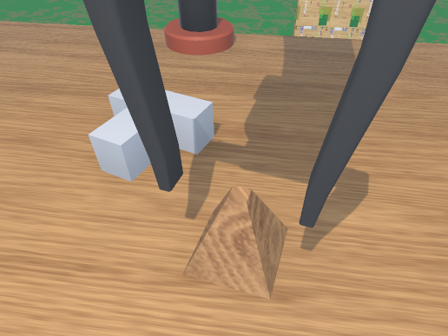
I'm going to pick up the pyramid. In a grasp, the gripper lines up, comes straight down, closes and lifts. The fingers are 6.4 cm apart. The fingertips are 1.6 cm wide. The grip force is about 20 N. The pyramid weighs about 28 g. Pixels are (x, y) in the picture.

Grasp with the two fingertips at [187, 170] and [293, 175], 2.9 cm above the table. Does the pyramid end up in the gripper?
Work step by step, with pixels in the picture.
Way in: clear.
Between the pads: nothing. They close 1.3 cm to the side of it.
Answer: No
